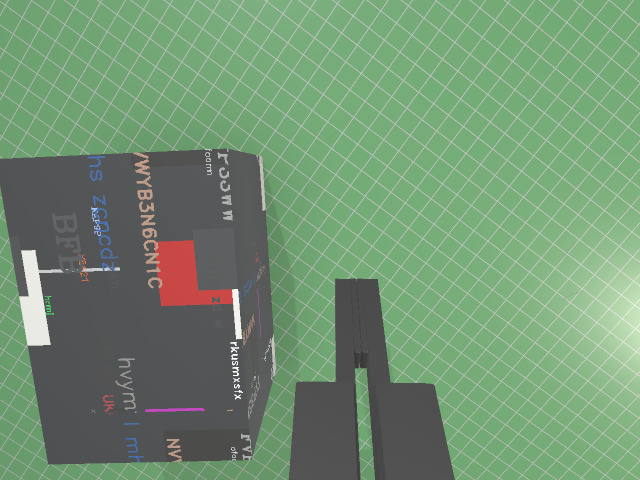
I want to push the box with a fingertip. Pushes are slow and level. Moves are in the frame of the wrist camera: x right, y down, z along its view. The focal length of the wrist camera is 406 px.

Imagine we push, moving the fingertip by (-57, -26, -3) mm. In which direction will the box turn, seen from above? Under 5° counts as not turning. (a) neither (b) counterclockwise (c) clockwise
b

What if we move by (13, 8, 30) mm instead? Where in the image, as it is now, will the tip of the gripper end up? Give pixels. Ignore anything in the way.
(378, 297)

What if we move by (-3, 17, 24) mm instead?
(343, 318)

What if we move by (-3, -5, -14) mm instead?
(350, 275)
